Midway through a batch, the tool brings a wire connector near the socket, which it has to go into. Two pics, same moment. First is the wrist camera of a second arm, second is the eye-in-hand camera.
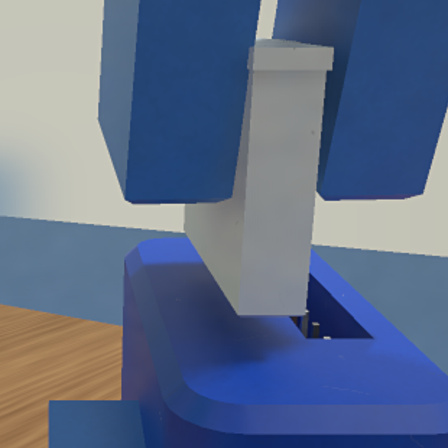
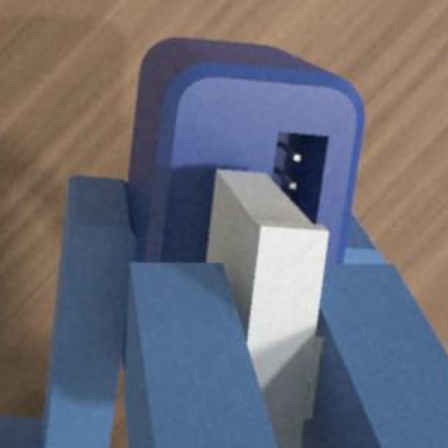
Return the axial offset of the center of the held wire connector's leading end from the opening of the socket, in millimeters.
4.2

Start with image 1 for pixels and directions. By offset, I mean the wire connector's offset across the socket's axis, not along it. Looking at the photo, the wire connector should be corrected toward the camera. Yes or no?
No

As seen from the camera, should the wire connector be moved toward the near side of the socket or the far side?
far

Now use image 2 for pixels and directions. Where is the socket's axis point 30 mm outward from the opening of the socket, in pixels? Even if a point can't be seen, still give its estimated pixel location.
(363, 341)

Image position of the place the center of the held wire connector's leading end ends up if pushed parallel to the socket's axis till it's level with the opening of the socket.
(221, 271)

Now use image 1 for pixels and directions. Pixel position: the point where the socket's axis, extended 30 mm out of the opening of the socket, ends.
(316, 42)

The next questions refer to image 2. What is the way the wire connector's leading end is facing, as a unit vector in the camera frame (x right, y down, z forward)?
[0.00, -0.15, 0.99]

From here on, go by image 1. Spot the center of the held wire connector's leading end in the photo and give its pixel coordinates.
(234, 268)

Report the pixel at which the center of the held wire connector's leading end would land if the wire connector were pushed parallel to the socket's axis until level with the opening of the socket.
(232, 301)

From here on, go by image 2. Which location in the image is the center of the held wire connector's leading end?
(227, 282)

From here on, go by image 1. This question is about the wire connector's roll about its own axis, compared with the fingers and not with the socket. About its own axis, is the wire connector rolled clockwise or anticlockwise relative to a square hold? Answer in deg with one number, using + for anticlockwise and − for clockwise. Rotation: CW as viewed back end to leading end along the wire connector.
-4

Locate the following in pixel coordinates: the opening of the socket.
(296, 288)

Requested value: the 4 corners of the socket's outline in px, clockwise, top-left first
(238, 250), (288, 250), (374, 339), (306, 339)

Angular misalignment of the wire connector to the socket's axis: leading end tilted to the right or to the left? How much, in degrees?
0°

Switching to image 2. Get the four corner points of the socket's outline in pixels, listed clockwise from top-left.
(278, 131), (329, 136), (297, 354), (248, 350)

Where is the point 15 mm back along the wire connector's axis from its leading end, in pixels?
(252, 331)

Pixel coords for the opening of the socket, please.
(288, 245)

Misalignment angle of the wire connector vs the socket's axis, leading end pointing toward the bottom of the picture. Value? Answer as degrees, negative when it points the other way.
0
